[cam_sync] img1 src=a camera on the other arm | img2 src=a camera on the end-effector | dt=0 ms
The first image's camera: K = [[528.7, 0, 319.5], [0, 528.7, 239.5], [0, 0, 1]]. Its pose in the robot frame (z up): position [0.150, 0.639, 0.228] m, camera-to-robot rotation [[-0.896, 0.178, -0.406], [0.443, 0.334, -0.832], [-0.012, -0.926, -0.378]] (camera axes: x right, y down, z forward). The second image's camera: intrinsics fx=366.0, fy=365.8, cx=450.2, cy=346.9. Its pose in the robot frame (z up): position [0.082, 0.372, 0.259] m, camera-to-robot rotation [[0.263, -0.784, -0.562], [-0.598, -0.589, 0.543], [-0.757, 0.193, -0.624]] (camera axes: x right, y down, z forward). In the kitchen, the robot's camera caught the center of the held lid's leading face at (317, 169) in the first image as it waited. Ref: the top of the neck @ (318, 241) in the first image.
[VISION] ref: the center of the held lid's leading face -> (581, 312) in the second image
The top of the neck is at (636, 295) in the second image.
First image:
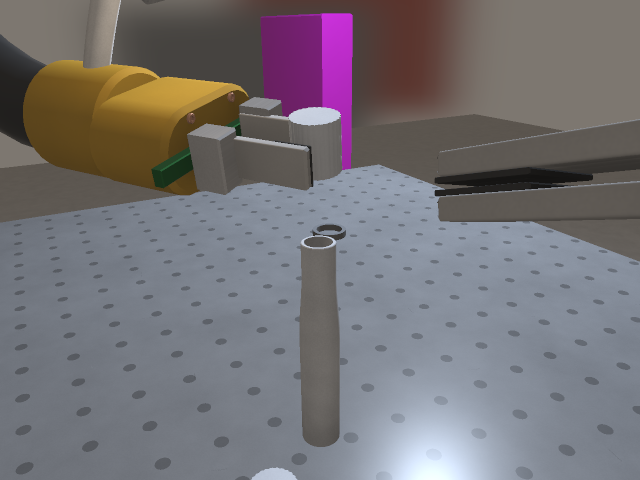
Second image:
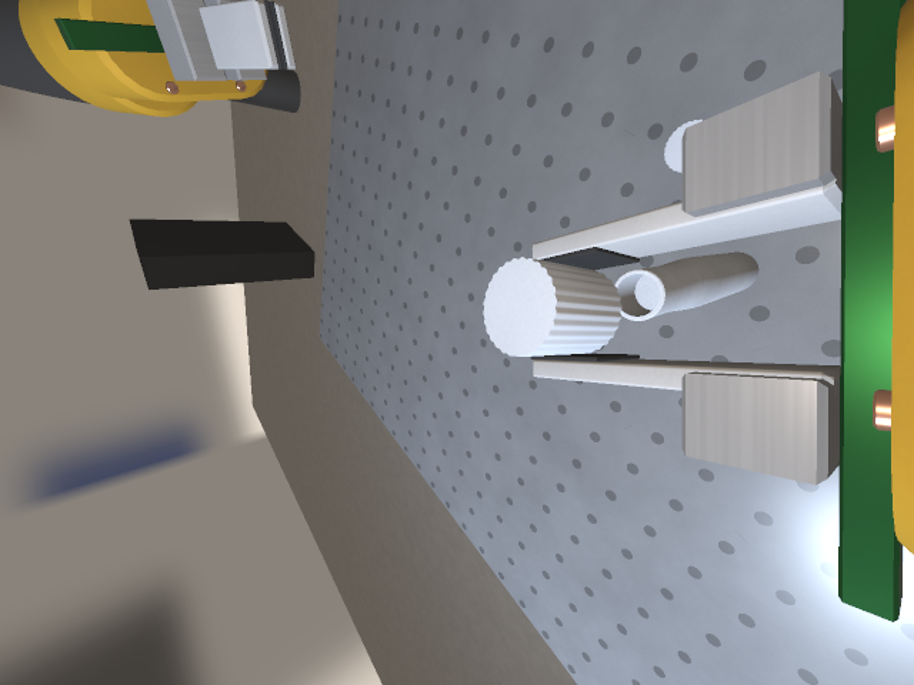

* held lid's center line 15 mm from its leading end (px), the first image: (315, 140)
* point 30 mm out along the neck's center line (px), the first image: (317, 185)
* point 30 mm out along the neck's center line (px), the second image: (593, 305)
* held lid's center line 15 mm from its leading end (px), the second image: (547, 309)
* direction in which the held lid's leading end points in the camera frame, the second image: [0.80, -0.02, 0.60]
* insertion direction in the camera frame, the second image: [0.76, -0.19, 0.62]
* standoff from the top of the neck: 37.6 mm
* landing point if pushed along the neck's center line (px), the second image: (638, 297)
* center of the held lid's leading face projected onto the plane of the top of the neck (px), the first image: (318, 241)
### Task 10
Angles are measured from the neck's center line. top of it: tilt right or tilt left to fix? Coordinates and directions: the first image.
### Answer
right
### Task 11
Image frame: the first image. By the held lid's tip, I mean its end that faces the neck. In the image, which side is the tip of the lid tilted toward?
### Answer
Right
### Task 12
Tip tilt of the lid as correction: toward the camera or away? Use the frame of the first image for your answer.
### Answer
As correction, the tip should be tilted 10° toward the camera.
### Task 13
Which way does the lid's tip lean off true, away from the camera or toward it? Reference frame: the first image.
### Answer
Away
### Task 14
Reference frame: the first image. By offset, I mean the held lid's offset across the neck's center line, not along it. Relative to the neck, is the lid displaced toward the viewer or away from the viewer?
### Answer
Away from the viewer
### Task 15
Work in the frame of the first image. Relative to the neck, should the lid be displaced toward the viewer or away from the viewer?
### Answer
Toward the viewer
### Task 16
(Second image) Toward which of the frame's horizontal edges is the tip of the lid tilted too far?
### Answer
Toward the bottom edge
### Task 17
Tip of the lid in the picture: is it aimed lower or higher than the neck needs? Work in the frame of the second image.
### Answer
lower
